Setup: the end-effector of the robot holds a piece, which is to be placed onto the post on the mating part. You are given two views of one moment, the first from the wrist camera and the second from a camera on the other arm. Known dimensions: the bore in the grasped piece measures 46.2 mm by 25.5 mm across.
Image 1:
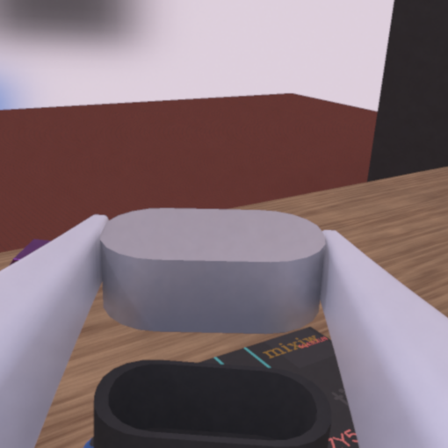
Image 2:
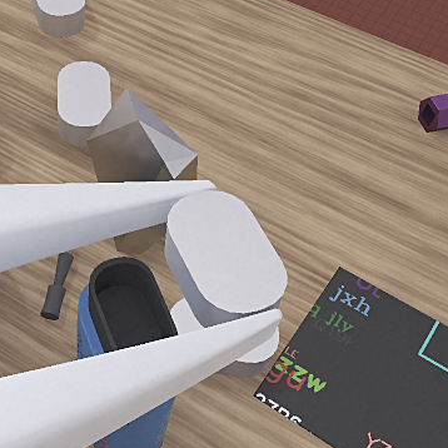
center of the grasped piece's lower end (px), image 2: (219, 276)
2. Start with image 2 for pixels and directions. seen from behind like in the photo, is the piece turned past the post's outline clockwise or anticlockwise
anticlockwise
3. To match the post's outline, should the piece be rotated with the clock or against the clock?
with
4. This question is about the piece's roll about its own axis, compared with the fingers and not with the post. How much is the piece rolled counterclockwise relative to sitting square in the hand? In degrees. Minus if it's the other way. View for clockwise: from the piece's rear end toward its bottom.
2
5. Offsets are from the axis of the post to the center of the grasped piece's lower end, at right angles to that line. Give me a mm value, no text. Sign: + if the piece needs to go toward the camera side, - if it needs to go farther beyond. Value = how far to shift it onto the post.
18.6
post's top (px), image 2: (133, 309)
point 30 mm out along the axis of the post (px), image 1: (223, 251)
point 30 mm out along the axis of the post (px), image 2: (139, 263)
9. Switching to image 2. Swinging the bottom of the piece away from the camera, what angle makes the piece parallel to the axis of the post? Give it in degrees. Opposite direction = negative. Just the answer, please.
1
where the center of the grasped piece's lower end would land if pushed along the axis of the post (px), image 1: (209, 314)
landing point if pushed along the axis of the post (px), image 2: (217, 282)
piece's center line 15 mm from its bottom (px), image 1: (212, 241)
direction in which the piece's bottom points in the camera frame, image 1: [-0.02, 0.94, 0.35]
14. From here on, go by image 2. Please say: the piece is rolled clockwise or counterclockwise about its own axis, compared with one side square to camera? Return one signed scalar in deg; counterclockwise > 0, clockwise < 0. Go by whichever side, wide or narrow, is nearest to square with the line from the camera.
35
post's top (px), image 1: (212, 398)
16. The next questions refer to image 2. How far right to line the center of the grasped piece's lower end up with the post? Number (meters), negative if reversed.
-0.0265
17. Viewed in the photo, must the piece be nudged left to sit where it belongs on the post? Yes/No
Yes
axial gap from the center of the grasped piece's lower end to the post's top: 0.0040 m
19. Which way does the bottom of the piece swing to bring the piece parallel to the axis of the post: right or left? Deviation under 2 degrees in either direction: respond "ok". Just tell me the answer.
left
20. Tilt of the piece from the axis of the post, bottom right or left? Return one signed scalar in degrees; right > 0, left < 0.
3
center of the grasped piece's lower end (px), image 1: (210, 299)
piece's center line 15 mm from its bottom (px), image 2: (224, 252)
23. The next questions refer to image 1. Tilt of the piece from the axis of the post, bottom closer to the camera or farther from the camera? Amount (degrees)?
farther, 2 degrees
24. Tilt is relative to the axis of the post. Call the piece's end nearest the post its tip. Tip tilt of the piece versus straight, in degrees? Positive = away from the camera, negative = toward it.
+2°
